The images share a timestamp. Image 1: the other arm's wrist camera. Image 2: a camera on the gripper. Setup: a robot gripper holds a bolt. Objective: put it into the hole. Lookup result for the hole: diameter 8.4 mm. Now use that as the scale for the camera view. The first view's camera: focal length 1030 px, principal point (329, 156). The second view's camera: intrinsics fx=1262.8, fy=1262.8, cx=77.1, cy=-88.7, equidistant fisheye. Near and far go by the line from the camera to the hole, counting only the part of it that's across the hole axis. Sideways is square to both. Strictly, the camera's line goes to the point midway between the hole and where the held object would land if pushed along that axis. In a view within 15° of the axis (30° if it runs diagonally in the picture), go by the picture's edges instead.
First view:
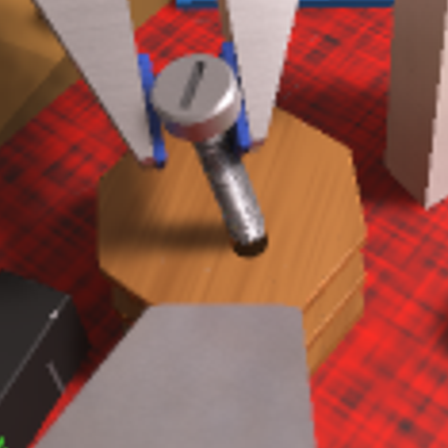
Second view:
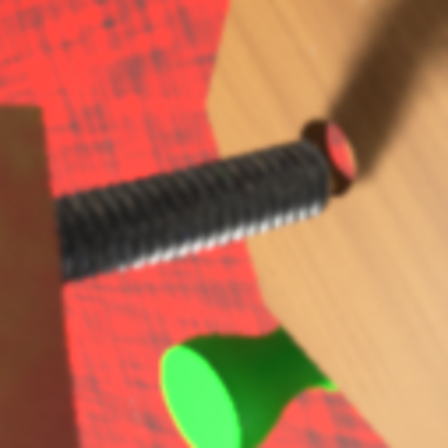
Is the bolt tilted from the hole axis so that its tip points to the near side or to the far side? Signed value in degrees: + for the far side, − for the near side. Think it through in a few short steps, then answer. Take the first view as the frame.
Tip at (247, 228)
50 mm back along its center line: (193, 89)
If it were straight, that would be at (226, 70)
The difference has a component of 12.8 px to the near side
At about 4.21 px/mm, that's 12.8 / 4.21 = 3.0 mm
Its rear end leans asin(3.0 / 50) = 3° that way, so its tip points to the far side
Answer: 3
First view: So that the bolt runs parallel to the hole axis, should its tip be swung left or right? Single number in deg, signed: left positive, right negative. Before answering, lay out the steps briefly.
Tip at (247, 228)
50 mm back along its center line: (193, 89)
If it were straight, that would be at (226, 70)
The difference has a component of 35.0 px left
At about 5.72 px/mm, that's 35.0 / 5.72 = 6.1 mm
Its rear end leans asin(6.1 / 50) = 7° that way, so its tip points right
Answer: 7
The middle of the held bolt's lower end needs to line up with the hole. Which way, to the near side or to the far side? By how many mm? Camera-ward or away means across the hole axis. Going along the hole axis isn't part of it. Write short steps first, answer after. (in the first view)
The first view: tip at (247, 228), hole at (249, 241)
The second view: tip at (308, 177), hole at (326, 157)
Let g be the gap along the axis, d the offset away from the first view's camera, and s the offset to the right in the first view
s ≈ 0.0 mm
In the first view it looks 3.0 mm out along the axis: 0.55 g + 0.84 d = 3.0
In the second view it looks 2.4 mm out along the axis: 0.81 g - 0.33 d + 0.49 s = 2.4
Solving: g = 3.5 mm, d = 1.3 mm
Answer: 1.3 mm to the near side
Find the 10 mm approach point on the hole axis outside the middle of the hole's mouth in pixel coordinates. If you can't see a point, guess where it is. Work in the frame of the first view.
(246, 215)
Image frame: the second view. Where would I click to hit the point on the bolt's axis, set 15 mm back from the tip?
(181, 210)
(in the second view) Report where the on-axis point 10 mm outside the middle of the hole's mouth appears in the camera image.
(247, 191)
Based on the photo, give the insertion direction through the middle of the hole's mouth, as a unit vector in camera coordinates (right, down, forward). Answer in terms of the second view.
[0.85, -0.22, 0.48]
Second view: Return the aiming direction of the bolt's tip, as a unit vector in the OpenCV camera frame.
[0.86, -0.08, 0.51]
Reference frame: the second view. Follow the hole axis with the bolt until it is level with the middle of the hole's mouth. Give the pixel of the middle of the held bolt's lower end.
(334, 165)
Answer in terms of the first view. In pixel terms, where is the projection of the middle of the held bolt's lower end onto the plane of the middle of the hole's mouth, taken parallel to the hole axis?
(248, 236)
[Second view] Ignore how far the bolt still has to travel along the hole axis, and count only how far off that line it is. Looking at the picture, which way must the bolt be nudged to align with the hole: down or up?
Up
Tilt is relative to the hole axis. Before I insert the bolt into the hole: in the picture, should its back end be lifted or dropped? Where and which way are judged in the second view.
Dropped
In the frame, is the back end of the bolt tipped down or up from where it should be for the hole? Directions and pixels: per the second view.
up
